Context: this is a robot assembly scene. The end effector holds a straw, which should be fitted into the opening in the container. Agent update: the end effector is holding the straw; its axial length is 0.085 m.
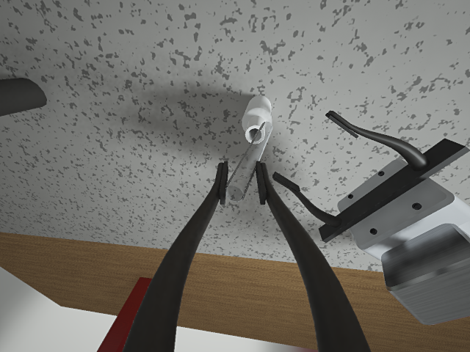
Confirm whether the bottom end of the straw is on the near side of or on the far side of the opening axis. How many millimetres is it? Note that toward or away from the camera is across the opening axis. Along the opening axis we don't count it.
Near side, 13 mm

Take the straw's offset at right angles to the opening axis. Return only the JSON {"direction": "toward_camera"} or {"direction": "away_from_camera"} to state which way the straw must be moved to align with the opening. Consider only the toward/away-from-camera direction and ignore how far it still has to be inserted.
{"direction": "away_from_camera"}

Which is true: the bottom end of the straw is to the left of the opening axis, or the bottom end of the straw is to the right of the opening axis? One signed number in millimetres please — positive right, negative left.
10

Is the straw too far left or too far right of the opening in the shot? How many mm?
Right, 10 mm

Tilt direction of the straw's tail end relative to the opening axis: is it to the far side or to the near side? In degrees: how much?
Far side, 1 degree
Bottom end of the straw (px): (266, 127)
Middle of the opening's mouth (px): (254, 135)
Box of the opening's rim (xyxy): [248, 128, 261, 141]
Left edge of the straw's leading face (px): (260, 126)
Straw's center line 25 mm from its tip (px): (260, 139)
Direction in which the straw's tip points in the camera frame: [0.30, -0.55, 0.78]
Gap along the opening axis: 14 mm
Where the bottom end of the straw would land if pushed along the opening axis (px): (266, 122)
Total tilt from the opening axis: 9 degrees
